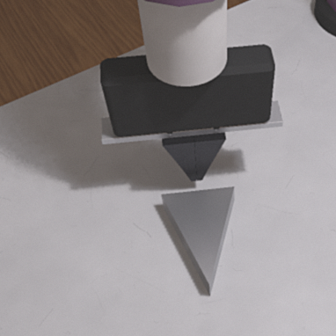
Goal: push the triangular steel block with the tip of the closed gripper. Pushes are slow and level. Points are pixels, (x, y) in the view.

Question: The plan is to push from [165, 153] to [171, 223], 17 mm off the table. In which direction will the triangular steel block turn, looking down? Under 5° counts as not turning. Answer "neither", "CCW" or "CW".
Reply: CCW
